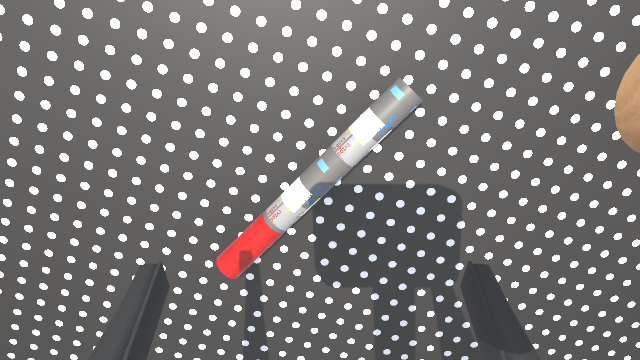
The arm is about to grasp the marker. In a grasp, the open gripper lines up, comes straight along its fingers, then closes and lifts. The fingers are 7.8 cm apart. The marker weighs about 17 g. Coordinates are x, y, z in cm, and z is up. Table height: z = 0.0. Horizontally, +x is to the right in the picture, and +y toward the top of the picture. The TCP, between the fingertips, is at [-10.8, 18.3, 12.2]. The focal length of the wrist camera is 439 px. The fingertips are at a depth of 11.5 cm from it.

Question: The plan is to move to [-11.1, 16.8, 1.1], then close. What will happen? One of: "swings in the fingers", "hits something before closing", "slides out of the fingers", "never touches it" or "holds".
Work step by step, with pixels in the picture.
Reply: Open fingertips: [234, 167] and [388, 167]
Their height above the table: 1.1 cm
Way in: clear.
The fingers overlap it by 0.6 cm from their tips.
They meet a corner or a slope.
That's too steep for friction to hold.
Answer: slides out of the fingers

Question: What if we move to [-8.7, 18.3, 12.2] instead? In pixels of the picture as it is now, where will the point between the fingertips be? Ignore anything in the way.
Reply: [395, 273]

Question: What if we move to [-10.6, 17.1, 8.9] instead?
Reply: [321, 244]

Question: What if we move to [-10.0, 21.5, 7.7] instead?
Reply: [341, 109]

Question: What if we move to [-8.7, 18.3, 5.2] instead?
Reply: [366, 171]

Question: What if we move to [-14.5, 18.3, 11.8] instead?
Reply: [181, 263]

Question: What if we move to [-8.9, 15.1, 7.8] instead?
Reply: [366, 273]
